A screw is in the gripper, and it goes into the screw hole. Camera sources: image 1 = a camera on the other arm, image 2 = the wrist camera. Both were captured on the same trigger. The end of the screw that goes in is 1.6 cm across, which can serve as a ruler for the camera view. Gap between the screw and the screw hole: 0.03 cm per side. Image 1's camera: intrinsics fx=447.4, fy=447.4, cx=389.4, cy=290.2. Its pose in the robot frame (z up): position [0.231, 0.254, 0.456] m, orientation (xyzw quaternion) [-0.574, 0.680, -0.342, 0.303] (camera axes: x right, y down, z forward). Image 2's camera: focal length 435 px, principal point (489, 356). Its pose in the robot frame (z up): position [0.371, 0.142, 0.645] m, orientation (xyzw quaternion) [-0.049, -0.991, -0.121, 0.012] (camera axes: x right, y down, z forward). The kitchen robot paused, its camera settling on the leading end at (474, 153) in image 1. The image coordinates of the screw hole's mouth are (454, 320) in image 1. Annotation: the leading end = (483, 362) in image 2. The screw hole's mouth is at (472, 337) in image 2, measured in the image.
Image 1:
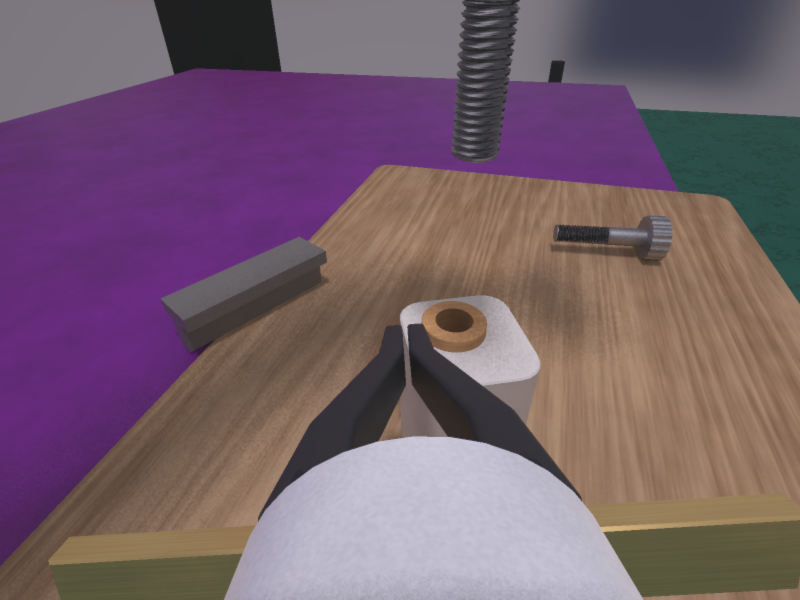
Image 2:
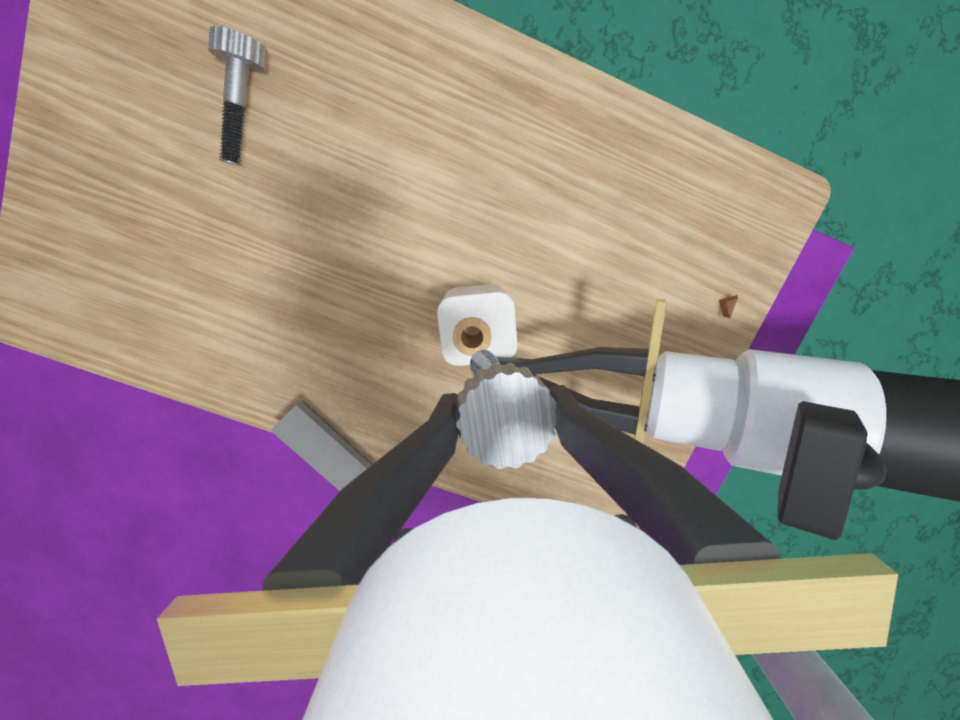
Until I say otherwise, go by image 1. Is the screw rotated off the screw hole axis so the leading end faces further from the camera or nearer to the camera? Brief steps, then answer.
Leading end at (474, 153)
30 mm back along its center line: (485, 52)
If it were straight, that would be at (483, 51)
The difference has a component of 1.2 px nearer to the camera
At about 0.52 px/mm, that's 1.2 / 0.52 = 2.3 mm
Its tail end leans asin(2.3 / 30) = 4° that way, so its leading end points further from the camera
Answer: further

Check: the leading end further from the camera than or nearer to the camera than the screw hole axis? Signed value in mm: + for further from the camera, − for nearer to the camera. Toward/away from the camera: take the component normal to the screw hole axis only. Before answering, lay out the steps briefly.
Leading end at (474, 153), screw hole at (454, 320)
Gap along the axis ≈ 76.1 mm
Pushed straight in, it lands at (458, 329)
Its miss has a component of 9.0 px nearer to the camera
Scale that way ≈ 1.47 px/mm
Offset = 9.0 / 1.47 = 6.1 mm
Answer: -6.1

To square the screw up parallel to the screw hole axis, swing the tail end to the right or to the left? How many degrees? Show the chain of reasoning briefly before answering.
Leading end at (474, 153)
30 mm back along its center line: (485, 52)
If it were straight, that would be at (483, 51)
The difference has a component of 2.1 px to the right
At about 3.53 px/mm, that's 2.1 / 3.53 = 0.6 mm
Its tail end leans asin(0.6 / 30) = 1° that way, so its leading end points to the left
Answer: left, 1°

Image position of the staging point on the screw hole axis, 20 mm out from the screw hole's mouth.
(457, 282)

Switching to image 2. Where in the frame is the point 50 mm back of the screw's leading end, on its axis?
(494, 390)

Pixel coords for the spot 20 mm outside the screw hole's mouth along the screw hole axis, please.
(472, 343)

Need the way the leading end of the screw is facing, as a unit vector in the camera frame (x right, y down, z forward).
[-0.12, -0.24, 0.96]

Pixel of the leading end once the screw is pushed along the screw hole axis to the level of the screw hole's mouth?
(480, 336)
